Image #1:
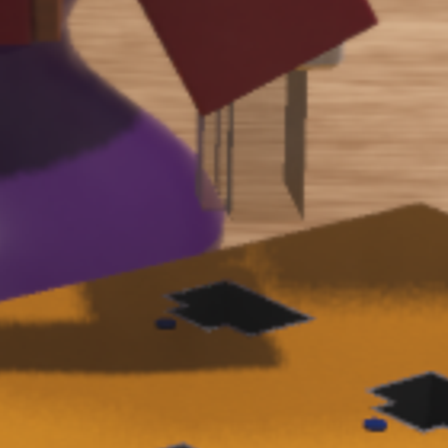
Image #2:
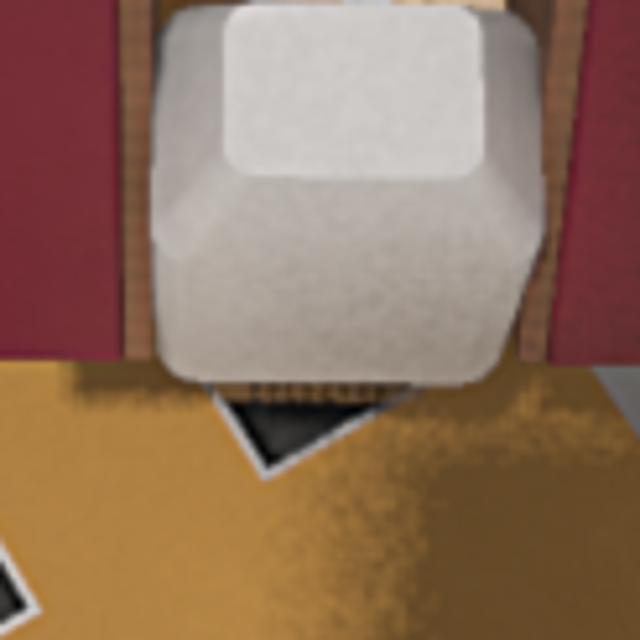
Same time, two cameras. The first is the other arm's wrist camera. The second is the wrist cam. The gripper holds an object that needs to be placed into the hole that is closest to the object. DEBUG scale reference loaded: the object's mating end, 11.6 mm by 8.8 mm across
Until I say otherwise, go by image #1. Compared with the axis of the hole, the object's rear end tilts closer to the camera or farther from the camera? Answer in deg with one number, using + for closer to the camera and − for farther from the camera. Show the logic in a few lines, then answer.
Lower end at (257, 203)
10 mm back along its center line: (260, 99)
If it were straight, that would be at (260, 99)
The difference has a component of 0.0 px closer to the camera
At about 2.96 px/mm, that's 0.0 / 2.96 = 0.0 mm
Its rear end leans asin(0.0 / 10) = 0° that way
So: 0
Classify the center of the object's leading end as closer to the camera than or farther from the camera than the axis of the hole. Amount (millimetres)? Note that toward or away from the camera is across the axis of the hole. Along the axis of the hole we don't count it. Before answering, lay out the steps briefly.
Image #1: lower end at (257, 203), hole at (238, 307)
Image #2: lower end at (315, 345), hole at (322, 370)
Let g be the gap along the axis, d the offset away from image #1's camera, and s the offset to the right in image #1
s ≈ 1.6 mm
In image #1 it looks 9.6 mm out along the axis: 0.94 g + 0.35 d = 9.6
In image #2 it looks -0.6 mm across the axis (right is positive): 1.0 d + 0.01 s = -0.6
Solving: g = 10.4 mm, d = -0.6 mm
So: 0.6 mm closer
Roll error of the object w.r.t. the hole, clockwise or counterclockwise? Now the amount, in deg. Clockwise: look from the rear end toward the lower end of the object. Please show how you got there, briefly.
Across its lower end, its midline runs from (210, 204) to (304, 202)
Matched to the hole, that would run from (220, 211) to (293, 195)
So it's rolled about 32° clockwise
So: 32 degrees clockwise
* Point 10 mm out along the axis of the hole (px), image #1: (240, 205)
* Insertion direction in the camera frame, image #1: [-0.01, 0.98, 0.19]
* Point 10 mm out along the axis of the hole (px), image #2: (329, 323)
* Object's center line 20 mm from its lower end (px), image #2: (331, 237)
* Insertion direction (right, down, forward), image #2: [0.05, 0.33, 0.94]
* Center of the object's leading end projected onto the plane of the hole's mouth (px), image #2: (308, 393)
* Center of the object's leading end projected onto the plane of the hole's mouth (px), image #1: (254, 310)
